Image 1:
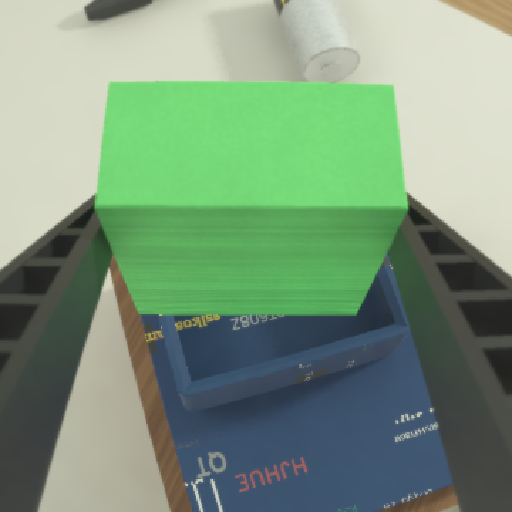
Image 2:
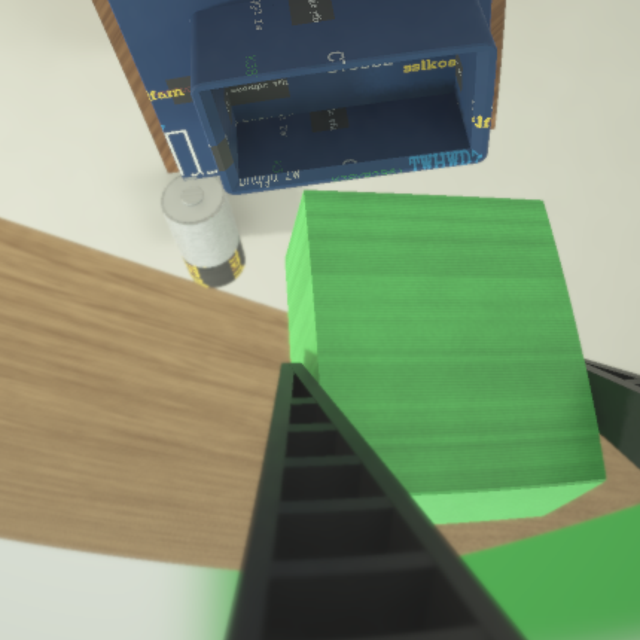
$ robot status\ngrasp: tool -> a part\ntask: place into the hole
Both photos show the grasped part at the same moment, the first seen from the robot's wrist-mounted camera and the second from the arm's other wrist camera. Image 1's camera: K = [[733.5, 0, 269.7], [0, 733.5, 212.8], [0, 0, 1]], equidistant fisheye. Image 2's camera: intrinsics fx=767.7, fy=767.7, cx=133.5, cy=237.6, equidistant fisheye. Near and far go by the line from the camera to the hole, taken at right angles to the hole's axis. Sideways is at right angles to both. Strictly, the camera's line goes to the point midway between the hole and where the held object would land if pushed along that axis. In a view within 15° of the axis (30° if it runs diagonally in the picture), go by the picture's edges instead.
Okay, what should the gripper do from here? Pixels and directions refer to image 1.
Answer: Twist the part 16° counterclockwise, as seen from its tail end. Shift the part 7.9 mm right and 3.1 mm to the far side. Then slide it straight in.
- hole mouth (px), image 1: (278, 295)
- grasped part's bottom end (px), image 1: (247, 266)
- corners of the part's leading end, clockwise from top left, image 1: (144, 218), (349, 219), (355, 315), (139, 314)
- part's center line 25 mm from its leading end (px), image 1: (249, 217)
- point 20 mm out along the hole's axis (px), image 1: (283, 267)
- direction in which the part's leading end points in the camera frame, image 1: [-0.04, 0.42, 0.91]
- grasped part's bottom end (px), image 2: (412, 228)
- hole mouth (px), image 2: (351, 126)
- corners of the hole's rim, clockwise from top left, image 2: (210, 96), (479, 58), (472, 155), (239, 185)
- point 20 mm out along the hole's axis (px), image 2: (364, 204)
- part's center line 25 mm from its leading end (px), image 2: (432, 350)
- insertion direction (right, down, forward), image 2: [0.05, -0.84, 0.54]
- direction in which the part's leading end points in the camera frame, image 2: [0.05, -0.84, 0.54]
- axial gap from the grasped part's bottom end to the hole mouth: 26.8 mm
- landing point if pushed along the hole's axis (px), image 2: (391, 121)
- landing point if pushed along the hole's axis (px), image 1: (246, 304)
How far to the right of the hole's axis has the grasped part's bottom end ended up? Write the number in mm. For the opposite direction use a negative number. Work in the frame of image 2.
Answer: 8.4
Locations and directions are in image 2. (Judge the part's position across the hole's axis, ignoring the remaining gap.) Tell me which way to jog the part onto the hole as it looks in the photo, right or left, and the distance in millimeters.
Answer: Left, 8.4 millimeters
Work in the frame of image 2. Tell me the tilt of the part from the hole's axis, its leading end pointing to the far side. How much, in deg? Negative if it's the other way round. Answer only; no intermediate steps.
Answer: 0
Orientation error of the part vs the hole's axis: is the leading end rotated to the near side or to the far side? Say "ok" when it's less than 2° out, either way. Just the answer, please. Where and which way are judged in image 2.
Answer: ok
